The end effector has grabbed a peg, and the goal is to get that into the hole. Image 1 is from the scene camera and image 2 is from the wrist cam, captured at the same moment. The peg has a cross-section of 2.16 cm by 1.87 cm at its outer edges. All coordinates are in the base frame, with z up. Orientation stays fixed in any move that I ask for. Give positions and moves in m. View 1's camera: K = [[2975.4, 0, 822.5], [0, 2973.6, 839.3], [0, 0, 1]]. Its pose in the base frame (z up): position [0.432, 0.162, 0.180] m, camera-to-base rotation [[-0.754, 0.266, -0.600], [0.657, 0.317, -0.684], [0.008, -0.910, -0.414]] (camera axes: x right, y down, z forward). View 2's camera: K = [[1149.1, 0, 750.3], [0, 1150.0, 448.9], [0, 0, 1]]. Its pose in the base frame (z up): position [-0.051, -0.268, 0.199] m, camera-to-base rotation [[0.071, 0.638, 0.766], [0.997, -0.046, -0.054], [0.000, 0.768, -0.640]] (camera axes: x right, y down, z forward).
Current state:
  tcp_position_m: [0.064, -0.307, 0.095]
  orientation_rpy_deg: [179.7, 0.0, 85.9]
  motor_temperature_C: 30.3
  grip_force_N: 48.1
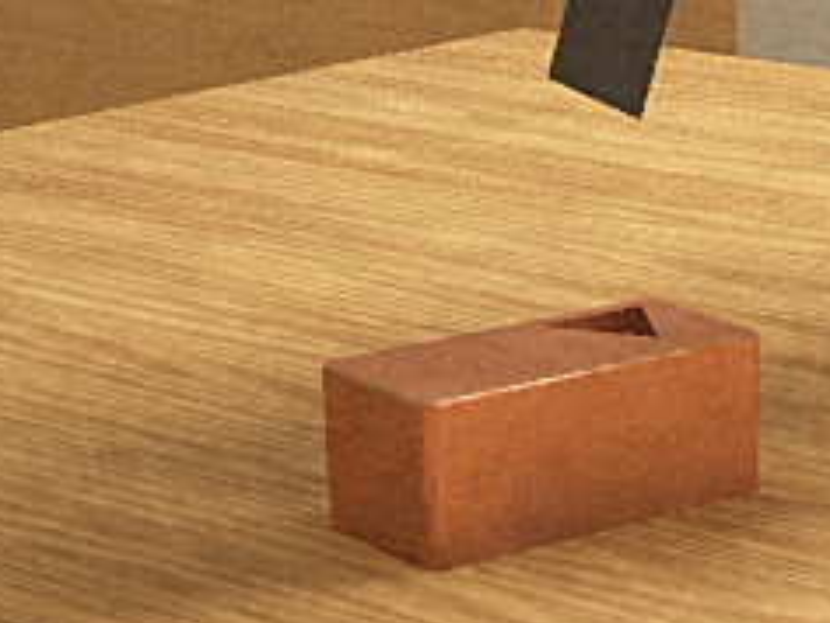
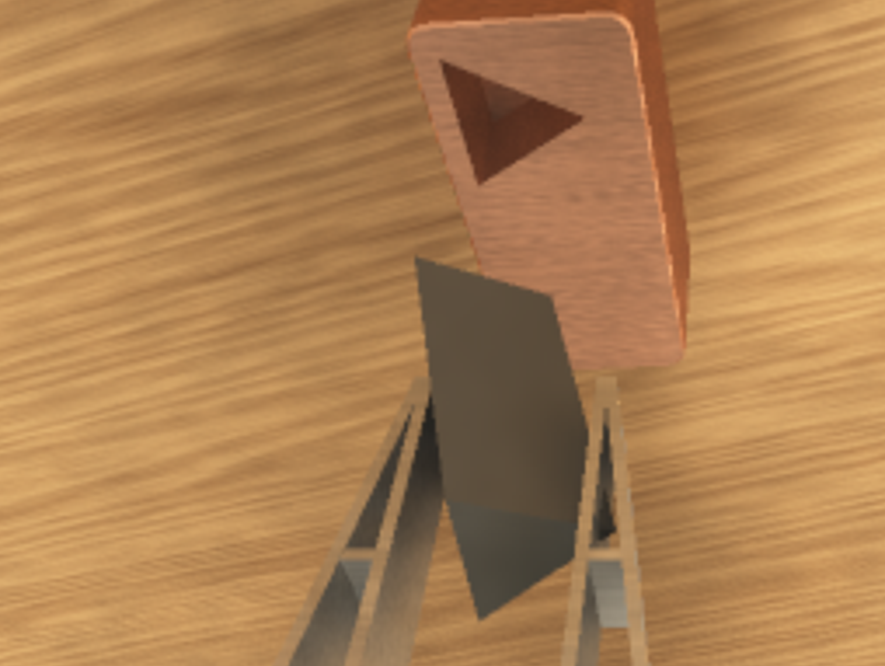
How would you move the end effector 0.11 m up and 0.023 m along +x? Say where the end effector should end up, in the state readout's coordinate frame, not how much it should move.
[0.087, -0.307, 0.205]

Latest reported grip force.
48.1 N
